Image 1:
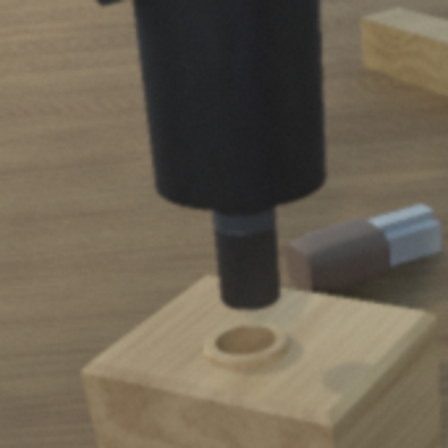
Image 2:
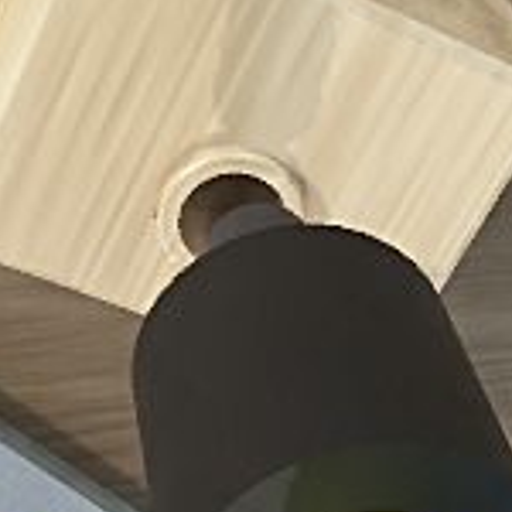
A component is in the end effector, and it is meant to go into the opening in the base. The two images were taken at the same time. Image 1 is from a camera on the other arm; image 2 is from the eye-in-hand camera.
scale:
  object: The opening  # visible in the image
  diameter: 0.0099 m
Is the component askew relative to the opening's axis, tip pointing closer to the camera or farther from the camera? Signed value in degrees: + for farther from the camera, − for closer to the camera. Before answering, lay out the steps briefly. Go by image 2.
If it were straight, the component would be seen about 30° from end-on
It's seen about 30° from end-on
Its tail end leans 30 - 30 = 0°
Answer: 0
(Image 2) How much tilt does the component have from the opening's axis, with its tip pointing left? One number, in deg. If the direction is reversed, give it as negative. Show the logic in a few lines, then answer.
Tip at x=258, y=249
30 mm back along its center line: x=320, y=452
If it were straight, that would be at x=302, y=458
The difference has a component of 19.1 px right
At about 13.96 px/mm, that's 19.1 / 13.96 = 1.4 mm
Its tail end leans asin(1.4 / 30) = 3° that way, so its tip points left
Answer: 3
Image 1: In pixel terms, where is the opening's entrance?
x=245, y=340
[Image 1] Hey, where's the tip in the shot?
x=250, y=298
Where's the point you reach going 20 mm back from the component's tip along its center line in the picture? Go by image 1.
x=240, y=171
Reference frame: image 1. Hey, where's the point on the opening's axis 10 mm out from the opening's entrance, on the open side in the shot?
x=237, y=281
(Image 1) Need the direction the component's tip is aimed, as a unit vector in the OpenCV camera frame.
[0.03, 0.81, 0.58]
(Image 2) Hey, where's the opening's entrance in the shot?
x=233, y=222
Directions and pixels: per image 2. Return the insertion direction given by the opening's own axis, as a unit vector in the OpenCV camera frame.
[-0.18, -0.59, 0.78]
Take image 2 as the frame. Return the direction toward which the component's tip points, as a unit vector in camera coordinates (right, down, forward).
[-0.22, -0.58, 0.78]
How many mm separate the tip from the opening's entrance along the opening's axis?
6.7 mm
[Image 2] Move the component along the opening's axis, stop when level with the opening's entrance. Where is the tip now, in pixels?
x=250, y=212
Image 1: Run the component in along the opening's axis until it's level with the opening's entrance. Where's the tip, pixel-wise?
x=255, y=336
